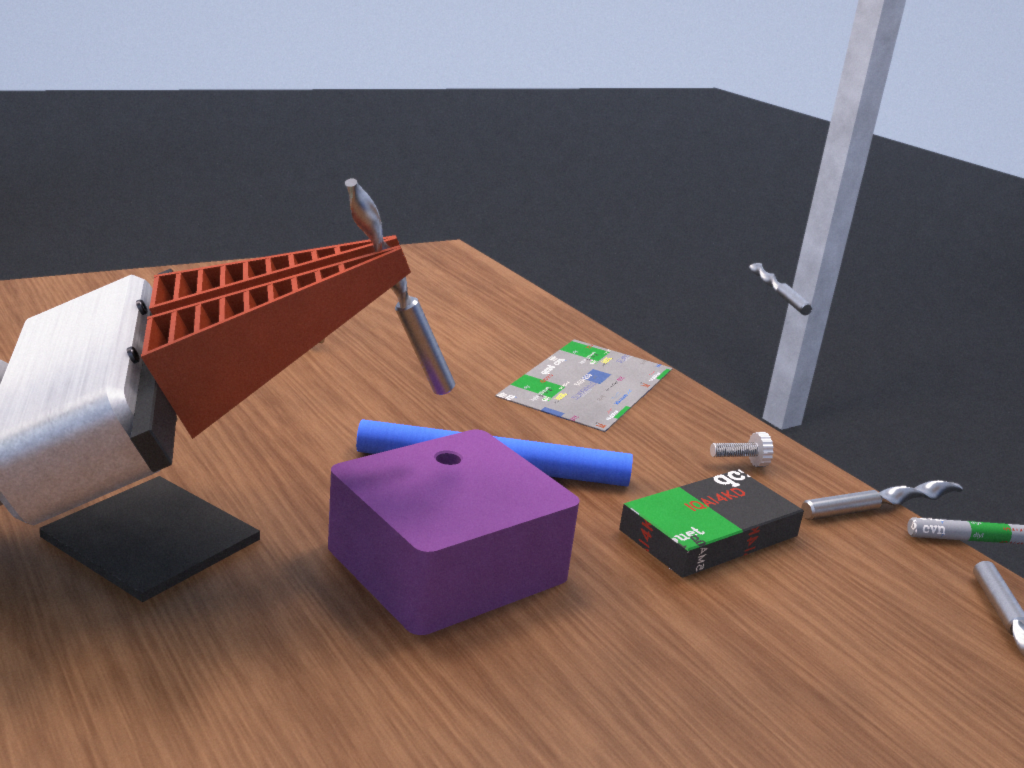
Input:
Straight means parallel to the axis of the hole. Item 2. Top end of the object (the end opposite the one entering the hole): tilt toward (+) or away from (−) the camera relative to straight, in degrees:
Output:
8°
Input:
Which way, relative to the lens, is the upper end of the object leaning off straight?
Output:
Toward the lens
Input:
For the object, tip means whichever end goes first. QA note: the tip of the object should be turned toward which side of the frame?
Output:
Left
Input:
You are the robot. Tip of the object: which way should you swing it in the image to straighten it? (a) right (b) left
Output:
b
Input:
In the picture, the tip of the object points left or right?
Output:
right
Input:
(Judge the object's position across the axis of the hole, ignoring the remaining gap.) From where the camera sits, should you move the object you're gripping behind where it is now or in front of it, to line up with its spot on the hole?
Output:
Behind
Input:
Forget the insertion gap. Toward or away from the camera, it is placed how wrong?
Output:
Too much toward the camera
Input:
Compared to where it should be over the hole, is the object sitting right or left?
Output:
left
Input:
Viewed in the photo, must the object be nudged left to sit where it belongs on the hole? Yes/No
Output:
No
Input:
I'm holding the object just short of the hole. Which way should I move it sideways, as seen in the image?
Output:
Right.
